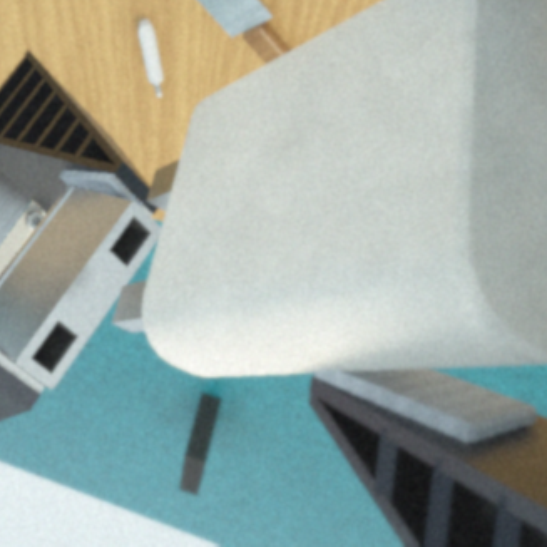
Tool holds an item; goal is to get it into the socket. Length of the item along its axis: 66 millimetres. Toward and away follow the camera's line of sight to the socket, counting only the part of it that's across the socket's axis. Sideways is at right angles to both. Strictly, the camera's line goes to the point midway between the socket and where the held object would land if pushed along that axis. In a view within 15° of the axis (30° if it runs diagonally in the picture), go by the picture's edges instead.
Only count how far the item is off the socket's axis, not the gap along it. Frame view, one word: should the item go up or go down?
down

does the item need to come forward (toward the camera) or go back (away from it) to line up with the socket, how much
forward, 2.2 mm

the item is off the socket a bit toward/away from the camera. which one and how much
away, 2.2 mm

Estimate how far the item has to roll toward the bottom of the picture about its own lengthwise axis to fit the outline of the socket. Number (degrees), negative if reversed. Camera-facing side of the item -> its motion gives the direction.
-11

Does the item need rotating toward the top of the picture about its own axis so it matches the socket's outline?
Yes

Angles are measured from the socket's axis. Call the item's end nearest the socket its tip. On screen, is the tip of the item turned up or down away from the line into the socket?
down

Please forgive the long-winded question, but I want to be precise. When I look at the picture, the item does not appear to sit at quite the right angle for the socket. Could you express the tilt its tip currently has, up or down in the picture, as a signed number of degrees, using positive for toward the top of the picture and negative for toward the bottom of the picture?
-20°

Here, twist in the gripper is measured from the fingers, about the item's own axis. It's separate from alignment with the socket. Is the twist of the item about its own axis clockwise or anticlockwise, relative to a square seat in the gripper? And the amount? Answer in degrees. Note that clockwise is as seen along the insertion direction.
24° clockwise

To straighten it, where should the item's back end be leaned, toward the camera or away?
It should be leaned away from the camera.

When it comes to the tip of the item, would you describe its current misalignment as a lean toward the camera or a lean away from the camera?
Away

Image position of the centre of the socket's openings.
[93, 292]

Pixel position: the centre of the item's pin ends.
[142, 247]

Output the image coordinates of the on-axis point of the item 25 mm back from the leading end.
[240, 217]

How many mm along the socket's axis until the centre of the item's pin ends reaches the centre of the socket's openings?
4.9 mm

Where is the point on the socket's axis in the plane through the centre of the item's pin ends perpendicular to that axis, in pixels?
[108, 300]

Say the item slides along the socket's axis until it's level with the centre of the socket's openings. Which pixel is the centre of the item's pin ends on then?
[126, 241]
